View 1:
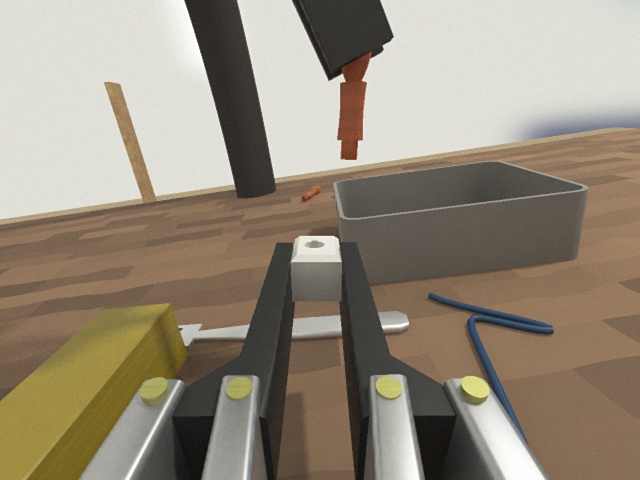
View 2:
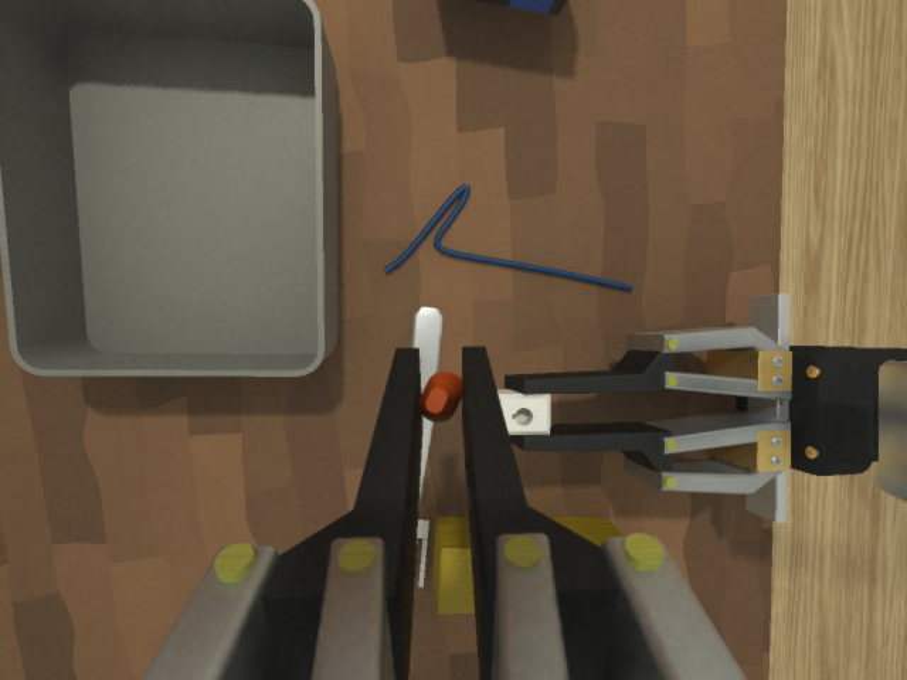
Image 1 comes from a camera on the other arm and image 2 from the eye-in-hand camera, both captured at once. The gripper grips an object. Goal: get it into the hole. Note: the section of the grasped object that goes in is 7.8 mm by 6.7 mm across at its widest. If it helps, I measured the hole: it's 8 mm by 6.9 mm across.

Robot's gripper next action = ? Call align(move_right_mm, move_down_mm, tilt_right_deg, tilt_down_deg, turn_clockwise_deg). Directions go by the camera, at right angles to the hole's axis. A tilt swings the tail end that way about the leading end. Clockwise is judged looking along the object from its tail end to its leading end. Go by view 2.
align(29.9, 14.1, 9, 3, -24)
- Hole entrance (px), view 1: [314, 244]
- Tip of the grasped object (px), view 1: [348, 159]
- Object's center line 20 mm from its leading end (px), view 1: [351, 106]
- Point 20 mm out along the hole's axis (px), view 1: [313, 186]
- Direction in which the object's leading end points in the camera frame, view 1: [-0.04, 0.98, 0.19]
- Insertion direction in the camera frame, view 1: [0.01, 0.94, 0.34]
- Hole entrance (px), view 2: [523, 417]
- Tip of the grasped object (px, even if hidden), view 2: [452, 388]
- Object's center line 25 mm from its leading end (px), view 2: [446, 392]
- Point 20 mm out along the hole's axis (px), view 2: [537, 426]
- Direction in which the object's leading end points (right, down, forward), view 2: [0.07, 0.05, 1.00]
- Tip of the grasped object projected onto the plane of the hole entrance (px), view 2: [446, 381]
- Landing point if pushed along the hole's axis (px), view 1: [347, 219]
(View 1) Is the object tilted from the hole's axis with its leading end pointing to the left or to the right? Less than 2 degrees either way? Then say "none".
Left
